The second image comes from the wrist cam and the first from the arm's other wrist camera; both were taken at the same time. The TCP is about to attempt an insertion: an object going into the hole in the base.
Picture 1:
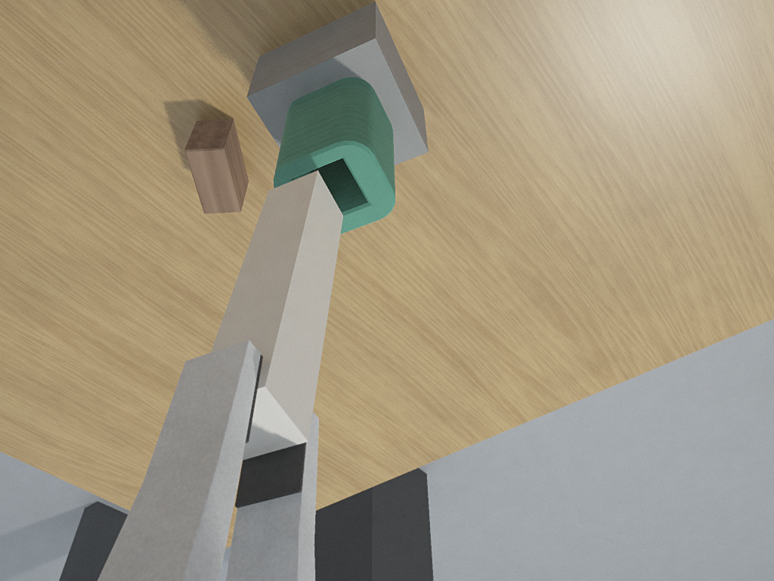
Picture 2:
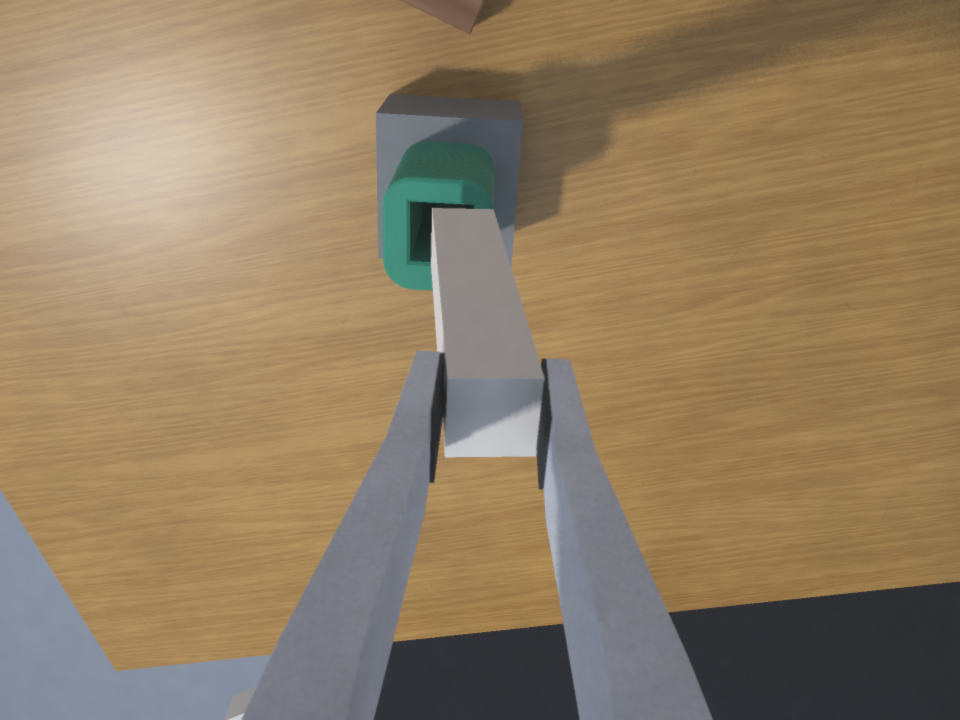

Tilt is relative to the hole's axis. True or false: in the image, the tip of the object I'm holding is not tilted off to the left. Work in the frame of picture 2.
False
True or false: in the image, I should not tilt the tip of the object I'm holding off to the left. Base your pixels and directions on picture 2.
True
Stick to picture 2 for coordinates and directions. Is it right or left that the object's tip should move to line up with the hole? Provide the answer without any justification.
left
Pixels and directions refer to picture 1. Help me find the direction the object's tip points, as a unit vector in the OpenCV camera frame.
[0.03, -0.60, 0.80]
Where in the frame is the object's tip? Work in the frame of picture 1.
(306, 203)
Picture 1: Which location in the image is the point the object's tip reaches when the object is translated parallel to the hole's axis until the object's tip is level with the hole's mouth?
(309, 181)
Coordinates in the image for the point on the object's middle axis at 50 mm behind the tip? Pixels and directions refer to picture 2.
(474, 312)
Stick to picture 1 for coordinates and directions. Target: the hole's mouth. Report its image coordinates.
(330, 192)
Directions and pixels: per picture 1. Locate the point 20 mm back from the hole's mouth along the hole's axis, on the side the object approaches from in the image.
(326, 227)
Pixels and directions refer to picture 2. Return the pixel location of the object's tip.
(461, 237)
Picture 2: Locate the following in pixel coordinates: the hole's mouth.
(441, 234)
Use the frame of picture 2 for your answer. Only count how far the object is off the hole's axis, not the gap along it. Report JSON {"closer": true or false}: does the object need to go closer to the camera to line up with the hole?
{"closer": false}
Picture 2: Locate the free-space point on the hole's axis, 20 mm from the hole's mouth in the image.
(435, 258)
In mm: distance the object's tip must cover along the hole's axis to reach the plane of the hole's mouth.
13.1 mm
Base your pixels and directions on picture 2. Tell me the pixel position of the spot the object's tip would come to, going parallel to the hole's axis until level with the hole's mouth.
(463, 223)
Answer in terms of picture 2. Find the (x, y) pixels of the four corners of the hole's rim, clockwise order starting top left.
(409, 202), (473, 205), (471, 265), (409, 262)
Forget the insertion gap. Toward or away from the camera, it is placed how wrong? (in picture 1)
Too much toward the camera
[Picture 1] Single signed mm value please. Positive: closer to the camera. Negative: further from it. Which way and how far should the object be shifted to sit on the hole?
-3.6
